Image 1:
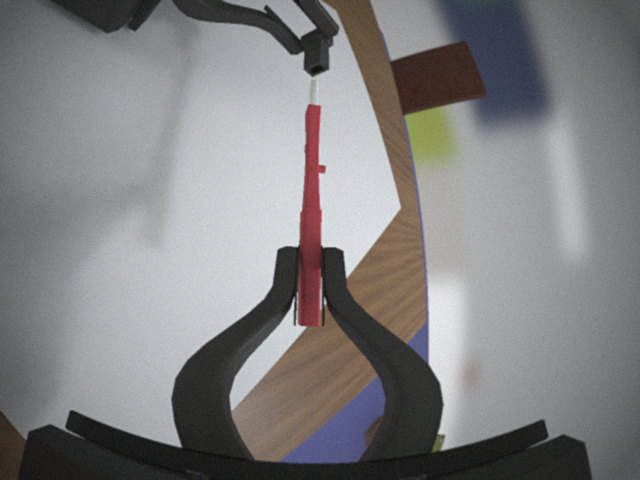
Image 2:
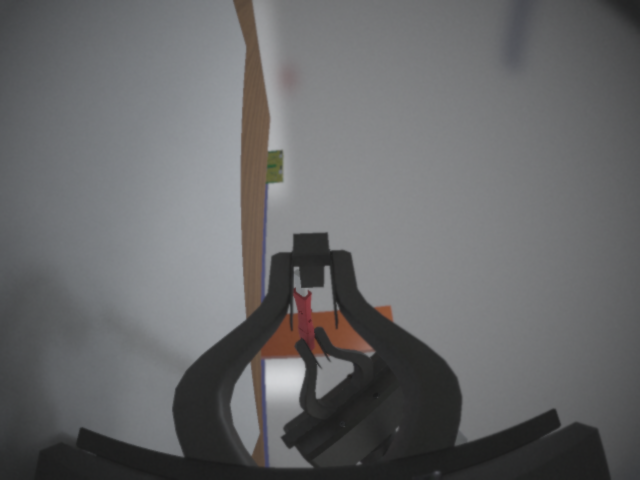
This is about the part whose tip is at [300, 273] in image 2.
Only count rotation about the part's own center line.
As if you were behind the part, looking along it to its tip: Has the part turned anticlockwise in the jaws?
no
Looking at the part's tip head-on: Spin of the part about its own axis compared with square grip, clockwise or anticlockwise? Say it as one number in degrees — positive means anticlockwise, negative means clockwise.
12
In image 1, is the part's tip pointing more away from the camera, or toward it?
away
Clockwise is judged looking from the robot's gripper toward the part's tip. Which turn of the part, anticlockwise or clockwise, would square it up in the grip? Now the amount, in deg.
12° anticlockwise
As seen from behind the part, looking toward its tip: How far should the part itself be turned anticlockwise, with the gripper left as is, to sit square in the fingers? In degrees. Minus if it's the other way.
12
